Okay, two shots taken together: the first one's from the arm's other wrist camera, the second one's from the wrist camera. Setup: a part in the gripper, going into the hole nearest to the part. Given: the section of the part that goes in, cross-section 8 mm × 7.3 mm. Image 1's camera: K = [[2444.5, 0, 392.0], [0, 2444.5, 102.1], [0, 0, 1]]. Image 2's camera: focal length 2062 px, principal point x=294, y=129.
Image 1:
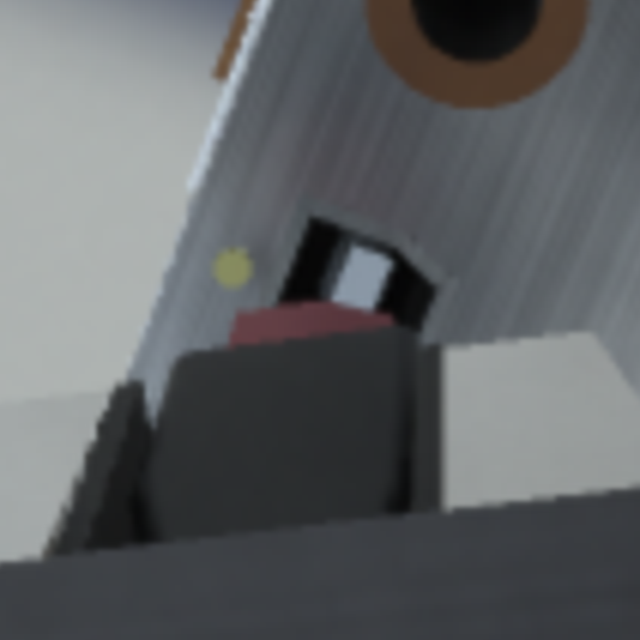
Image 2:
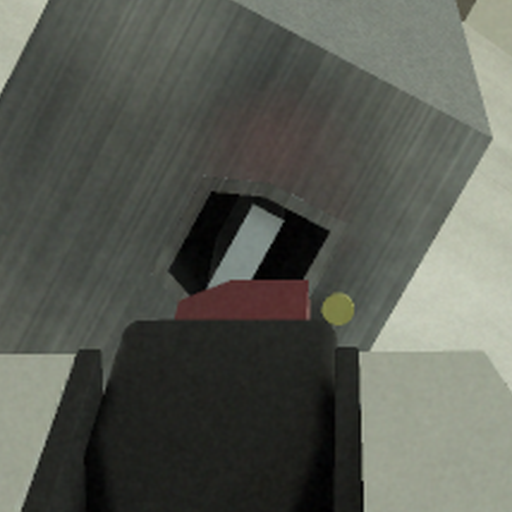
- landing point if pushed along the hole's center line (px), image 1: x=335, y=296
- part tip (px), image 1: x=324, y=380
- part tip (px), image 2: x=245, y=345
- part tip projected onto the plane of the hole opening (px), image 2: x=255, y=273

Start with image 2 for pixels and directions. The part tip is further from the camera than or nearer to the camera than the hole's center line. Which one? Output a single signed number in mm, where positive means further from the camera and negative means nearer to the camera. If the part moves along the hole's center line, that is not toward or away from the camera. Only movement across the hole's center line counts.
0.8

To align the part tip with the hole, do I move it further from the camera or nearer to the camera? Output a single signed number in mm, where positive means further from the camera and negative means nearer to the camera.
-0.8
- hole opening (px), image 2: x=244, y=259

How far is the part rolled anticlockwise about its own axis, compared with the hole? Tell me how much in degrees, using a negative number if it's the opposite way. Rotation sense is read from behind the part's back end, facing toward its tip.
29

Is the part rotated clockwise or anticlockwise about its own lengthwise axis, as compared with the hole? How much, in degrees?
29° anticlockwise
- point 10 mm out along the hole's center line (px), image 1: x=343, y=375
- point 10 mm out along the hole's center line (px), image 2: x=235, y=312
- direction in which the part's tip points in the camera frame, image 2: [0.03, -0.26, 0.97]
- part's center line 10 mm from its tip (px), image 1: x=315, y=455
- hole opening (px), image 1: x=350, y=311
